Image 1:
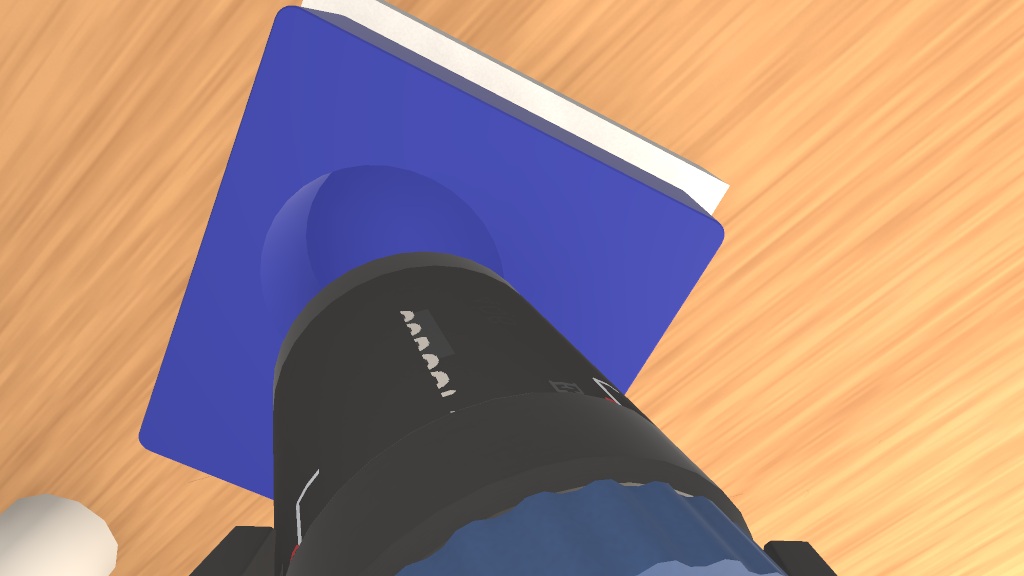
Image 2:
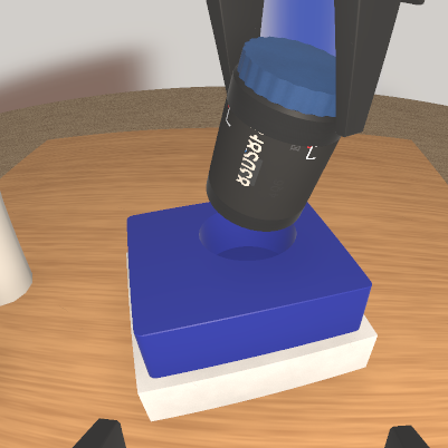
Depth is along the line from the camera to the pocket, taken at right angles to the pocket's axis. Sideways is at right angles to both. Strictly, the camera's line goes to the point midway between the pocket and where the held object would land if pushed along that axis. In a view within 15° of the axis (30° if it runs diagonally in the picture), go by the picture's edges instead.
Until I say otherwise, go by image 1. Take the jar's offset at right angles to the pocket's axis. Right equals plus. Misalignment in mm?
17.0 mm
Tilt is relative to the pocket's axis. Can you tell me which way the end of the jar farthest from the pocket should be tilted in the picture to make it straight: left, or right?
Left
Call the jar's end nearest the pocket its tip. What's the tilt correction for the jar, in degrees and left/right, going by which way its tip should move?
19° right
